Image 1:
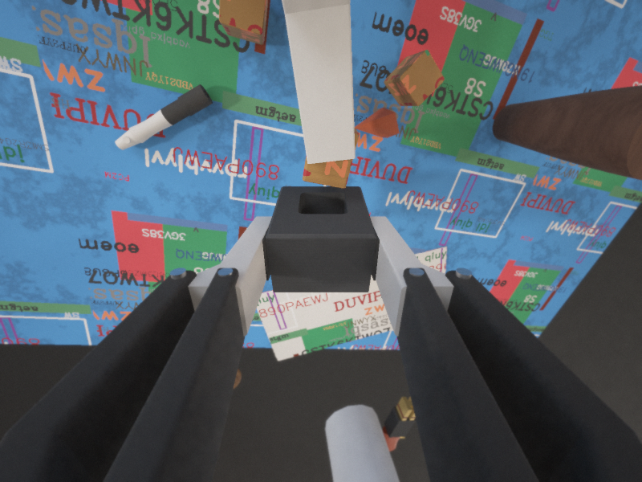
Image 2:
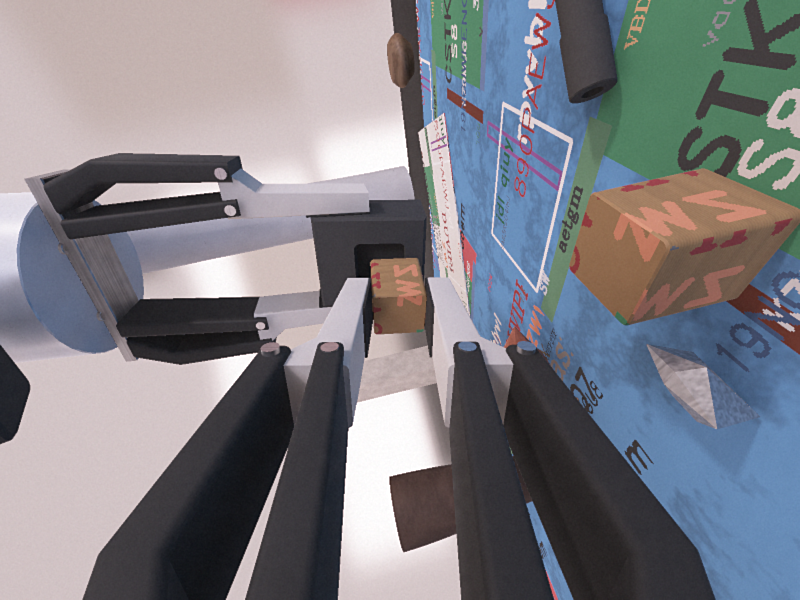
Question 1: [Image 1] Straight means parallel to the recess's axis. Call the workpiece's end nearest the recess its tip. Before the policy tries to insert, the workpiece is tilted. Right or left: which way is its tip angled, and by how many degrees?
Left, 11 degrees
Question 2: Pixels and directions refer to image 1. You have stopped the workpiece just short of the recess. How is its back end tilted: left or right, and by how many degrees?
Right, 11°
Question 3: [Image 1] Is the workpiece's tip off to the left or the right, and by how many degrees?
The left, 11°
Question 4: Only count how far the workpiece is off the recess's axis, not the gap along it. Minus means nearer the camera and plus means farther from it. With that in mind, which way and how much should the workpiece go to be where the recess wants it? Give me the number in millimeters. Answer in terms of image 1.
-7.1 mm
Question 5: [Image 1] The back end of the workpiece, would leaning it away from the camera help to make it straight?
No
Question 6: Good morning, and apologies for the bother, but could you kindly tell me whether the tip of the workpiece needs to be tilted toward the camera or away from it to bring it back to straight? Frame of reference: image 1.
Away
